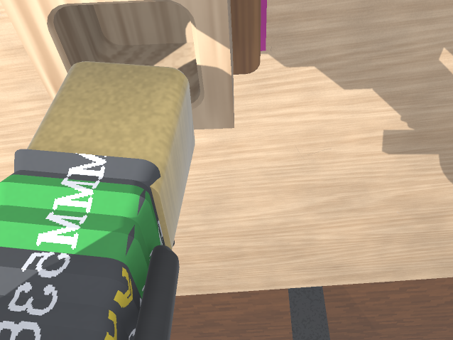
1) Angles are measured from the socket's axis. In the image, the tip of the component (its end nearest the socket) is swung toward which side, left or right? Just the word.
right
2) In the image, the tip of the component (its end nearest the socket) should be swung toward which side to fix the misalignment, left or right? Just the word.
left
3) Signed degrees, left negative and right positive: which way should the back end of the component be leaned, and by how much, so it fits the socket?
+7°
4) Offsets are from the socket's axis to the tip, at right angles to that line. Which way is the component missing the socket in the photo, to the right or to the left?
It's missing it to the right.
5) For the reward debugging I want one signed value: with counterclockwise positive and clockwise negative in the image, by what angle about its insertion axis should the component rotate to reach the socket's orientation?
3°
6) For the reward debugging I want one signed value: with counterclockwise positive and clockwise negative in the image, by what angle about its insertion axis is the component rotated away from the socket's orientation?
-3°
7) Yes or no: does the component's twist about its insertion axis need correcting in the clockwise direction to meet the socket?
No
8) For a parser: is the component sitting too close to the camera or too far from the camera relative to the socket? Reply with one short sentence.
It is too far from the camera.
